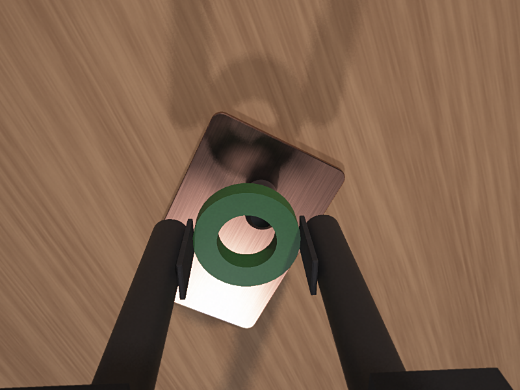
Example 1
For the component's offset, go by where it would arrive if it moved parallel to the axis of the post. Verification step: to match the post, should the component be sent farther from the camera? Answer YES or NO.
NO
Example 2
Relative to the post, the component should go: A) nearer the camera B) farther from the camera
A
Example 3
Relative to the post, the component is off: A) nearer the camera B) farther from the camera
B
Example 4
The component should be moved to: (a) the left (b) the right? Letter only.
b
